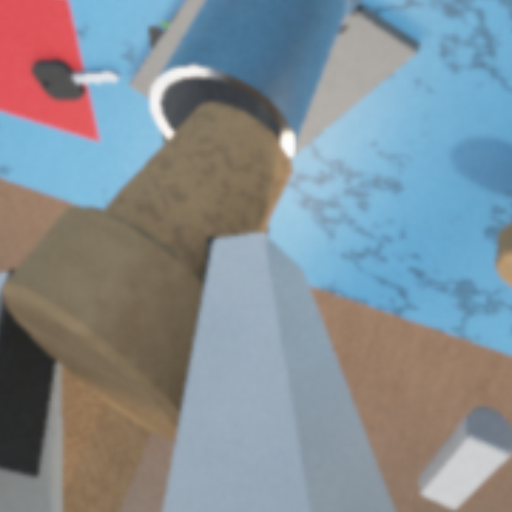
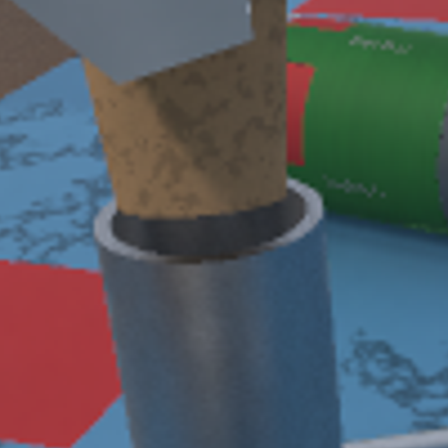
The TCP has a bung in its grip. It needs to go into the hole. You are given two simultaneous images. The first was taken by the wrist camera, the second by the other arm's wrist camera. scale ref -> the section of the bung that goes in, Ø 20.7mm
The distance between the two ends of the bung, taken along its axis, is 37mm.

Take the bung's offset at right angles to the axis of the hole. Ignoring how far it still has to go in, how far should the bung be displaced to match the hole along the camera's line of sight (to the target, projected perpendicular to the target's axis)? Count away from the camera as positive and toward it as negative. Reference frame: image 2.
+5.9 mm

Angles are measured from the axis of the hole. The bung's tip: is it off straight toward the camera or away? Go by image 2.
Toward, by 12.1°.
